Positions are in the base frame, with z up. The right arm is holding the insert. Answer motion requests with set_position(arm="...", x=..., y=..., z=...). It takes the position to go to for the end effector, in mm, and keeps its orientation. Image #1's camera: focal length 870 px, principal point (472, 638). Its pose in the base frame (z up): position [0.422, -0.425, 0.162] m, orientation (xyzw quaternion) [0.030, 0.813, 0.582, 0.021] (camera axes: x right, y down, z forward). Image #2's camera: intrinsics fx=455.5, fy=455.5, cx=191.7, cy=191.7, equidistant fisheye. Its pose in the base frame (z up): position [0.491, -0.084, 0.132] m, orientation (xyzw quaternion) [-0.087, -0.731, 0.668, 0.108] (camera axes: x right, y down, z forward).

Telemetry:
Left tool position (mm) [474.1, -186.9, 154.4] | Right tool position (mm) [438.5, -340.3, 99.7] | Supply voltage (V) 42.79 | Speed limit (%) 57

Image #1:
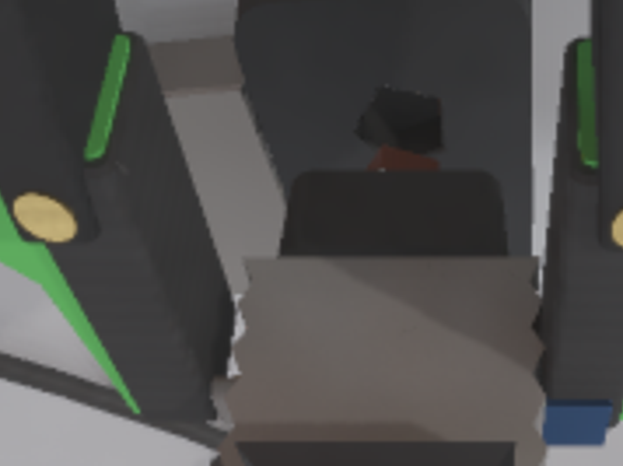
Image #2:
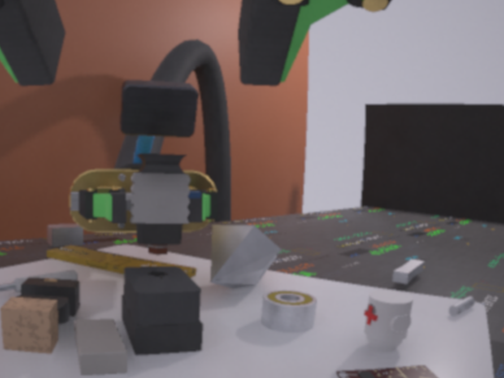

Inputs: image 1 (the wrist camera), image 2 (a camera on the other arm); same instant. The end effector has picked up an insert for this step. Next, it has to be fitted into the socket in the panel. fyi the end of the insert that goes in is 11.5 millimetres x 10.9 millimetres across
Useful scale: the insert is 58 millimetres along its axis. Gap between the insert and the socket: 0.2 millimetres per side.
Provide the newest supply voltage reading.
42.79 V
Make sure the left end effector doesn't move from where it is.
set_position(arm="left", x=474.1, y=-186.9, z=154.4)
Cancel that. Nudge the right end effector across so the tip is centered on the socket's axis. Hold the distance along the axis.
set_position(arm="right", x=438.9, y=-338.2, z=99.7)
